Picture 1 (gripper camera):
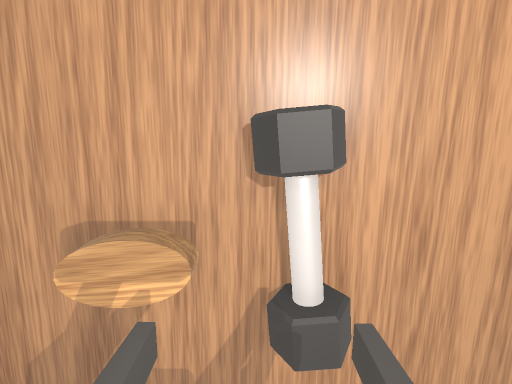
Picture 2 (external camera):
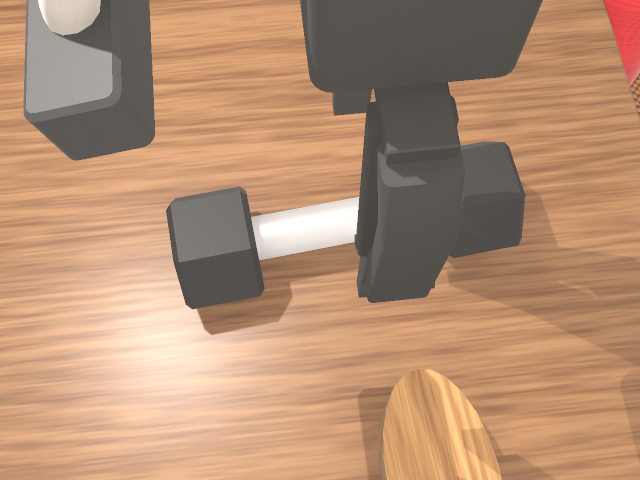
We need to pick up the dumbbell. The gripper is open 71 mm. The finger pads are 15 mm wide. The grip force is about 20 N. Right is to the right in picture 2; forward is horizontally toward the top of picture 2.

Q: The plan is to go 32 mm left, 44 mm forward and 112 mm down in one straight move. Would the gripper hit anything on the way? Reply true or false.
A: false
